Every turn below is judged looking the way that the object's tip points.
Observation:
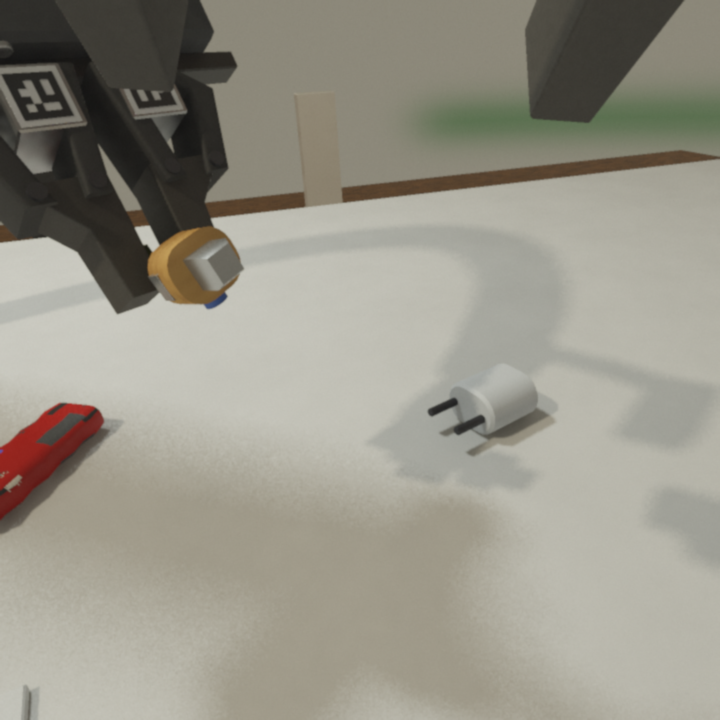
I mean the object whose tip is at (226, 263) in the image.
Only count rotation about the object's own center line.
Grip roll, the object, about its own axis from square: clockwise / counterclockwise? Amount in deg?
clockwise, 17°
